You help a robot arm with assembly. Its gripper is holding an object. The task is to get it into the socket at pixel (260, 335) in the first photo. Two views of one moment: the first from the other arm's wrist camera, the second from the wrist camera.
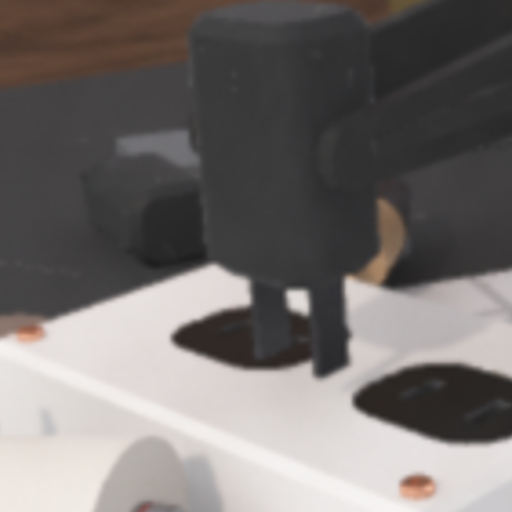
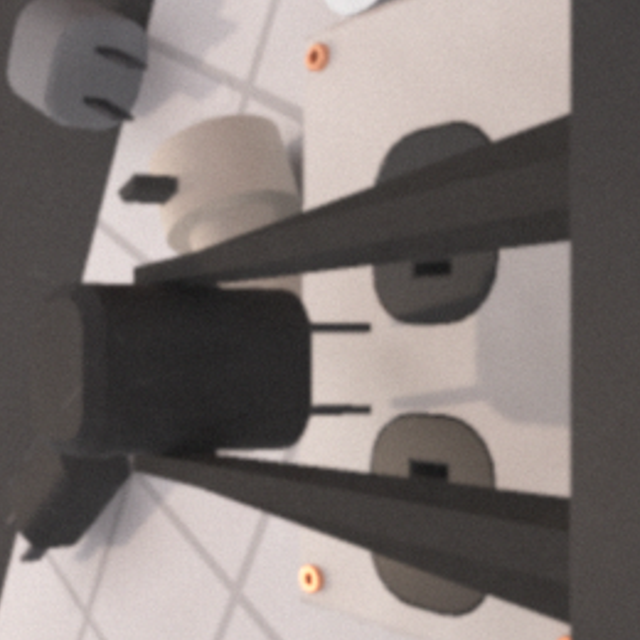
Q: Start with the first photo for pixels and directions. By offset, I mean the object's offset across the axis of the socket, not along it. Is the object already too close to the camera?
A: Yes
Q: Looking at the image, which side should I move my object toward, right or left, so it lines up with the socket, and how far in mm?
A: Left, 6.2 mm
